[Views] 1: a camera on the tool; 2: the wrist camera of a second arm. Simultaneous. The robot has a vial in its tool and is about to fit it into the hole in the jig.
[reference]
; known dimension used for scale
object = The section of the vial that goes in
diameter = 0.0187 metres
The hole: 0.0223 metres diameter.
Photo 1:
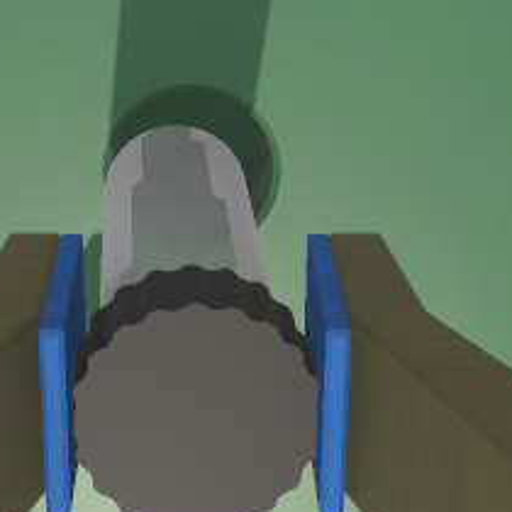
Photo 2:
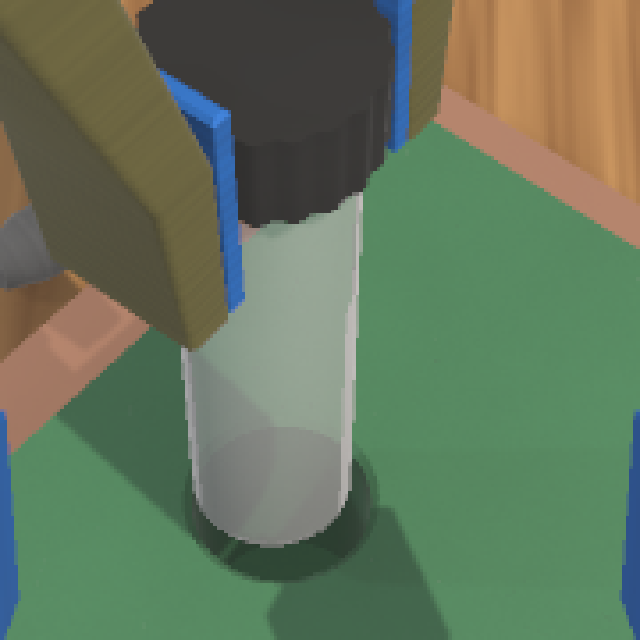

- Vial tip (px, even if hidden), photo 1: (175, 192)
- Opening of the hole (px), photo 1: (192, 171)
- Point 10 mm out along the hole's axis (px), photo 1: (191, 194)
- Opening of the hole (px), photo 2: (281, 497)
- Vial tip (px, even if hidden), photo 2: (272, 483)
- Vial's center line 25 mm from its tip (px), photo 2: (268, 356)
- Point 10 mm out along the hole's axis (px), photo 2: (278, 454)
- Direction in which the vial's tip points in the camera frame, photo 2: [-0.01, 0.52, 0.85]
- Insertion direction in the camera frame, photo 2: [0.01, 0.50, 0.87]
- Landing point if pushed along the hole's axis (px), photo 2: (274, 512)
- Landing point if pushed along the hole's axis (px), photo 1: (176, 176)
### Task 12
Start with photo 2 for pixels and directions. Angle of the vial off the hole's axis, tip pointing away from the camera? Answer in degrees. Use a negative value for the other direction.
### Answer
-2
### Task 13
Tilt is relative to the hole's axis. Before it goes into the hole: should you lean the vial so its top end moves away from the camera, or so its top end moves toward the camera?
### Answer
toward
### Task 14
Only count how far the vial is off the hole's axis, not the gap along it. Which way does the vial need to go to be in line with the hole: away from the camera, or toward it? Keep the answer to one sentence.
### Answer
It needs to go away from the camera.
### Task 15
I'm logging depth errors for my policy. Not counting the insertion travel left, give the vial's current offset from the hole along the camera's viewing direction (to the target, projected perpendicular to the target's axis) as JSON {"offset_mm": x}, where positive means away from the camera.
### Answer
{"offset_mm": -2}
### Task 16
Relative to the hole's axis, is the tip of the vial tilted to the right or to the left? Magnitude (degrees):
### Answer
1° left
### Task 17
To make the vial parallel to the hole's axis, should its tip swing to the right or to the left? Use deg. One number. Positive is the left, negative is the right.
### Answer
-1
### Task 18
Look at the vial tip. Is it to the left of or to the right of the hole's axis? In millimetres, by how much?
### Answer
1 mm left
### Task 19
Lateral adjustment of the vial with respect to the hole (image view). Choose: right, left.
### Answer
Right
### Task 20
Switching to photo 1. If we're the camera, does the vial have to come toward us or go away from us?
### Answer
toward us
